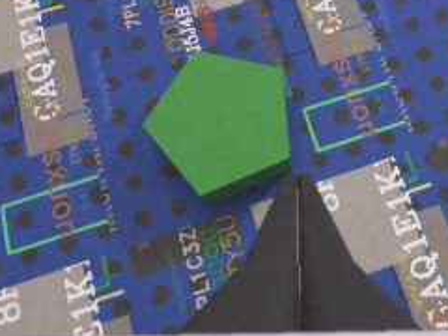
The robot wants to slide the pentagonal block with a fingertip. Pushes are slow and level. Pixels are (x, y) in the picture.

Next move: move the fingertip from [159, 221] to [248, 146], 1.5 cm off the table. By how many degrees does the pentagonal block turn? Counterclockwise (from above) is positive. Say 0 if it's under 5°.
31
